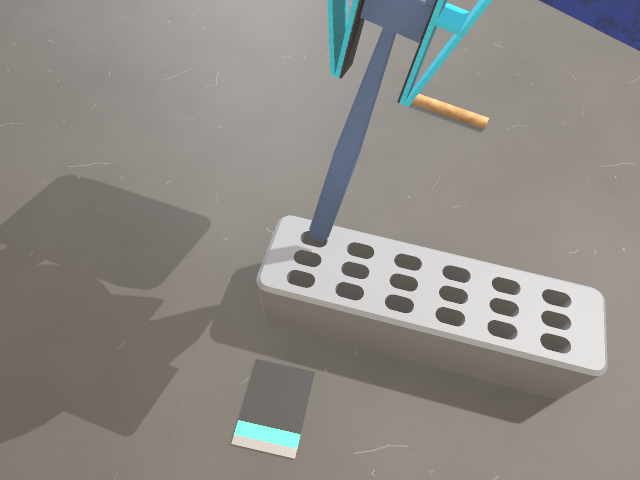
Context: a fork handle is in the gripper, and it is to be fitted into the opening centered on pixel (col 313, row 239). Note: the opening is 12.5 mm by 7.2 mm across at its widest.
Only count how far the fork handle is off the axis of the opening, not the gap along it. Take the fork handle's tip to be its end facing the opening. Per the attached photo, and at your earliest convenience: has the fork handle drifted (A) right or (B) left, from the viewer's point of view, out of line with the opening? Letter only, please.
A
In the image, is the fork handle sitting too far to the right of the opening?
Yes
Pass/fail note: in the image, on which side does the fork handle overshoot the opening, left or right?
Right
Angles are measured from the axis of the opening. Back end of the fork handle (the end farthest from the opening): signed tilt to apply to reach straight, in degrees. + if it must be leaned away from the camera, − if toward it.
-8°
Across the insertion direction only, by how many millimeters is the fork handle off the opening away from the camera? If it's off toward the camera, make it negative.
-4.2 mm
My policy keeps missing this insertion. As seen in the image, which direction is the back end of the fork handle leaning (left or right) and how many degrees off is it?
Right, 12 degrees
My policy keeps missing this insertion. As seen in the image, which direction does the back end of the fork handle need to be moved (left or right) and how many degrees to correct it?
Left, 12 degrees
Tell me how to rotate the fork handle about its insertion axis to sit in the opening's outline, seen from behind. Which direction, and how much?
Counterclockwise, 8 degrees
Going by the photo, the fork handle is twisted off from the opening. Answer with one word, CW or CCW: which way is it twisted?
CW
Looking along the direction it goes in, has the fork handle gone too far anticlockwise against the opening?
No
